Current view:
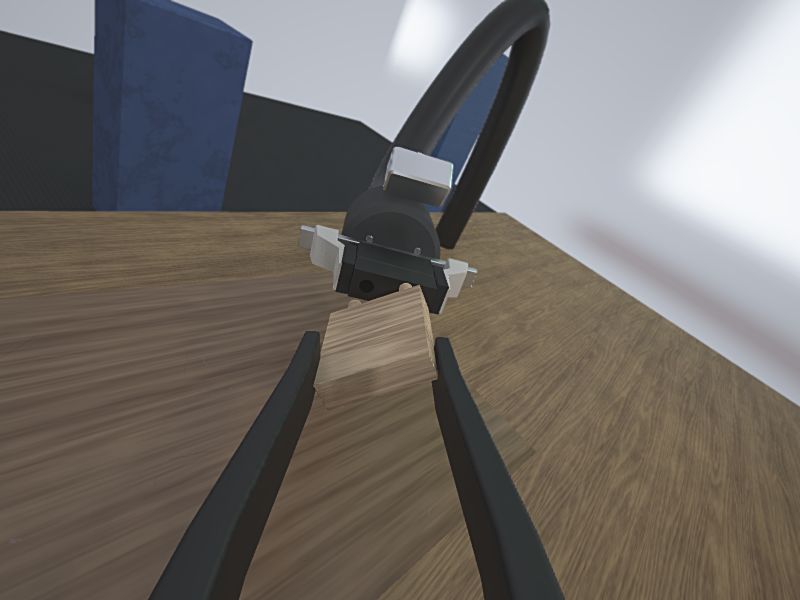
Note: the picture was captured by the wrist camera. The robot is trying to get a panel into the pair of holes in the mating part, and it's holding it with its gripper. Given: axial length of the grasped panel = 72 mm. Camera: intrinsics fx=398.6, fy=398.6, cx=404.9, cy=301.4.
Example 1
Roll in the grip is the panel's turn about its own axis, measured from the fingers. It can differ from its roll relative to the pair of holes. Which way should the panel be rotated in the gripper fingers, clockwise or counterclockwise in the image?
Clockwise
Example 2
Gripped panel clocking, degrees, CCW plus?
+24°
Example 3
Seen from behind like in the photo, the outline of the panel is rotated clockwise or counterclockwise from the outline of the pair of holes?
counterclockwise
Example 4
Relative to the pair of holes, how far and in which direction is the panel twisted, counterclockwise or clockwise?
It's twisted 36° counterclockwise.
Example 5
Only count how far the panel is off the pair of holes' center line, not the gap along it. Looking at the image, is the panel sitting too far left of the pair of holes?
Yes
